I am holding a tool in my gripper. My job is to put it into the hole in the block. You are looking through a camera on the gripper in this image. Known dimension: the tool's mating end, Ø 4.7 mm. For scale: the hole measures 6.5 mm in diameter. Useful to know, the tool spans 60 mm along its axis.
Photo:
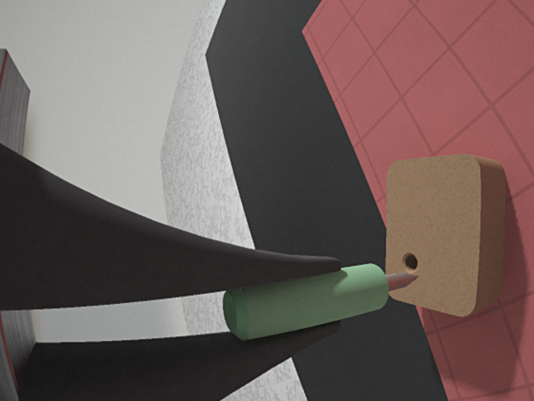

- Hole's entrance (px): (409, 263)
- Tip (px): (417, 276)
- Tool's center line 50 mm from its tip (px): (272, 305)
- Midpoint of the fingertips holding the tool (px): (335, 294)
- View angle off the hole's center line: 41 degrees
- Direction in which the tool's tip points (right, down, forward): [0.82, 0.00, 0.57]
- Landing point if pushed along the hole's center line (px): (451, 267)

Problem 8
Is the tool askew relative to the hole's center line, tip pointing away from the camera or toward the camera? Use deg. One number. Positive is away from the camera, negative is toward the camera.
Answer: -1

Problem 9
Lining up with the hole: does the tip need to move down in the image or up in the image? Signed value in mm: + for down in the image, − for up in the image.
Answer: -5.2

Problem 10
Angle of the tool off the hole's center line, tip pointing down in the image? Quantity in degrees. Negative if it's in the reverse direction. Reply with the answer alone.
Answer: 0

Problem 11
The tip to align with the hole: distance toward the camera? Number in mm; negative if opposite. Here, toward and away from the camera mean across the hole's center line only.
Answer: -19.2
